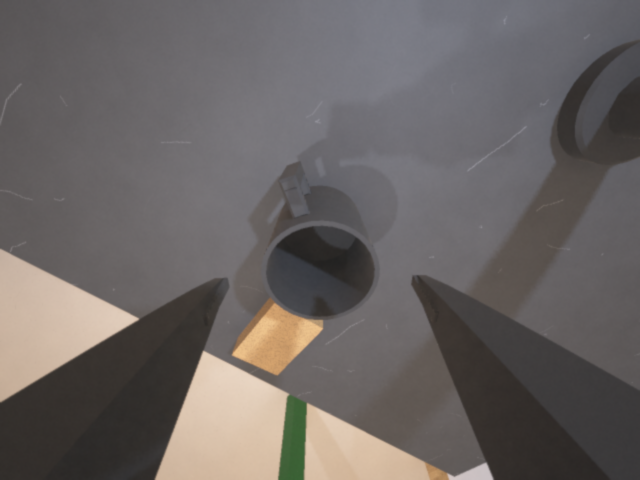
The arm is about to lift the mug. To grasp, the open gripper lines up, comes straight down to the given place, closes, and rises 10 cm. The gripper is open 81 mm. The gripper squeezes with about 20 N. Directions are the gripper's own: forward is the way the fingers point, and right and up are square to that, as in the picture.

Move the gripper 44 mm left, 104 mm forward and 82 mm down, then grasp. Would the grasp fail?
Yes.
